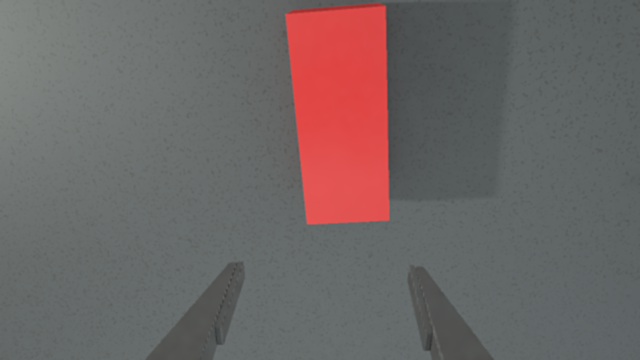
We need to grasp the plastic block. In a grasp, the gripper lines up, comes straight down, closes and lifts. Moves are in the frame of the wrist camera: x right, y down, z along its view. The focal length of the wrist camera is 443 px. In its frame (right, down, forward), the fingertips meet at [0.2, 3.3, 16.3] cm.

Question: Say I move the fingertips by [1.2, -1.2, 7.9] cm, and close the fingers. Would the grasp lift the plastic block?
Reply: No

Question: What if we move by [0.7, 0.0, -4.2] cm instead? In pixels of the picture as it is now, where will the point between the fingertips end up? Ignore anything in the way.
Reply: [351, 302]

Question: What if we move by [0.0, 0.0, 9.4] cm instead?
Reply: [323, 237]
